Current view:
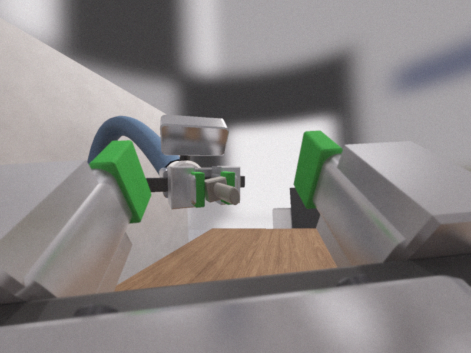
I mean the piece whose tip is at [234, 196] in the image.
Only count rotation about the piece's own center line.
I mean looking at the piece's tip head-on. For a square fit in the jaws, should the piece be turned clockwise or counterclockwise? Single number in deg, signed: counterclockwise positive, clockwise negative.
-10.9

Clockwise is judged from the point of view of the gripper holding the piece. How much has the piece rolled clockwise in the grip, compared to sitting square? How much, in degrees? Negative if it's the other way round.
10.9

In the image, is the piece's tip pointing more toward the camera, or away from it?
Toward
